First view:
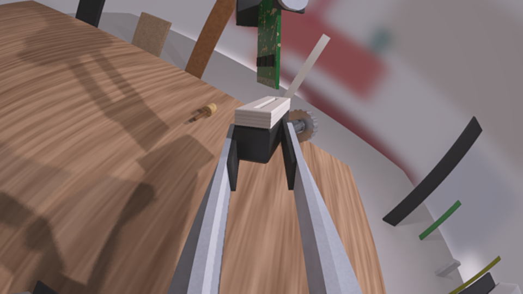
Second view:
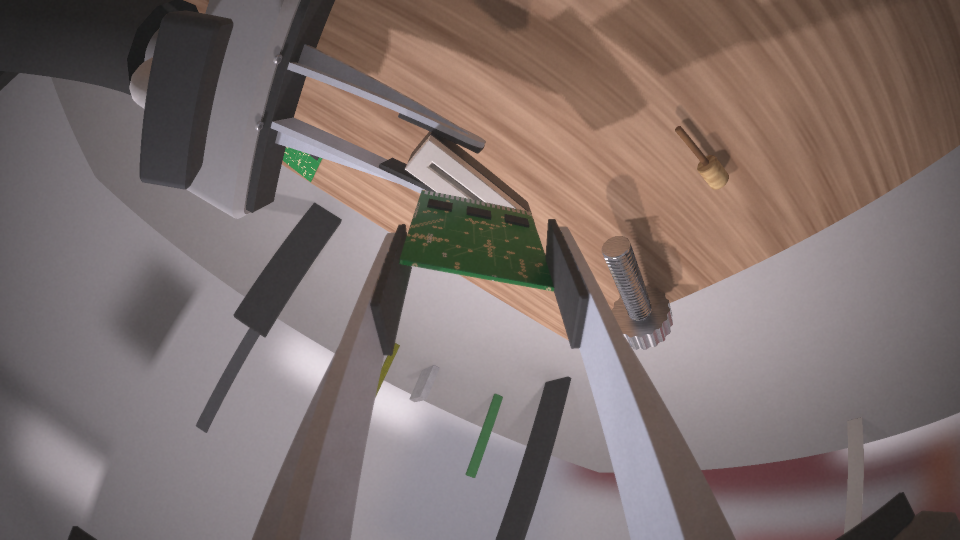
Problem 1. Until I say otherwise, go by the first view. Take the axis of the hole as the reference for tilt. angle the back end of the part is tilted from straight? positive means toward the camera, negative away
+2°
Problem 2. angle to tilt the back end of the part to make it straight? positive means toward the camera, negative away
-2°
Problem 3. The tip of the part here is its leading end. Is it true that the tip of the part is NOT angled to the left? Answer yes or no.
yes
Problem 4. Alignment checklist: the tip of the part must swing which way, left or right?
left
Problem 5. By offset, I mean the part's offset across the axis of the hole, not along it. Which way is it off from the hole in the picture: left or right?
Left
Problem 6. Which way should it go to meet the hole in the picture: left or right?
Right
